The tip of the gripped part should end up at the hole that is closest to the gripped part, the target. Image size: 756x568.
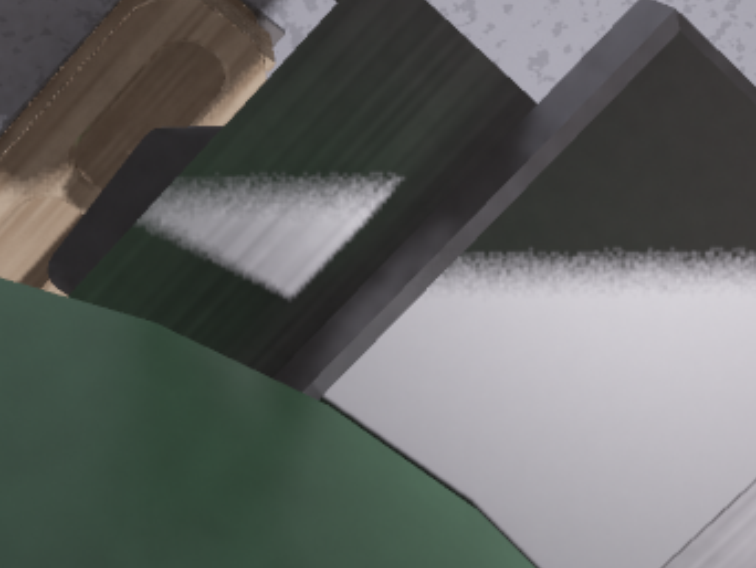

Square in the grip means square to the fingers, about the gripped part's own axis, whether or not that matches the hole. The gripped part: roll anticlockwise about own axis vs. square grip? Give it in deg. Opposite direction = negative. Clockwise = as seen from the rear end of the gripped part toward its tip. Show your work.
Across its tip, its midline runs from (64, 288) to (177, 138)
Square in the fingers, that would run from (68, 290) to (174, 135)
So it's rolled about 3° clockwise
So: -3

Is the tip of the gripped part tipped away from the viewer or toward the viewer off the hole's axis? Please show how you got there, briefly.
Tip at (123, 210)
10 mm back along its center line: (135, 213)
If it were straight, that would be at (119, 232)
The difference has a component of 17.5 px toward the viewer
At about 3.96 px/mm, that's 17.5 / 3.96 = 4.4 mm
Its rear end leans asin(4.4 / 10) = 26° that way, so its tip points away from the viewer
So: Away

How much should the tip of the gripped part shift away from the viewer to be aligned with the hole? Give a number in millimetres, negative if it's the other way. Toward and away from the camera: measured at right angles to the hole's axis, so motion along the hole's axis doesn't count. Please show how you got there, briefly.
Tip at (123, 210), hole at (149, 119)
Gap along the axis ≈ 33.6 mm
Pushed straight in, it lands at (134, 147)
Its miss has a component of 30.2 px away from the viewer
Scale that way ≈ 3.46 px/mm
Offset = 30.2 / 3.46 = 8.7 mm
So: -8.7

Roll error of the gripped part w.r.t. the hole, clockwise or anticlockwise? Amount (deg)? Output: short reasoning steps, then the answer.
Across its tip, its midline runs from (64, 288) to (177, 138)
Matched to the hole, that would run from (68, 290) to (174, 135)
So it's rolled about 3° clockwise
So: Clockwise, 3°

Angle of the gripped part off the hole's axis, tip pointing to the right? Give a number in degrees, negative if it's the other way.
-15

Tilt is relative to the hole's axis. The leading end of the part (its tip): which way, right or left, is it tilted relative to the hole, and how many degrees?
Left, 15°
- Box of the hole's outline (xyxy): [74, 43, 223, 191]
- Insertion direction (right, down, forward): [-0.23, -0.36, 0.91]
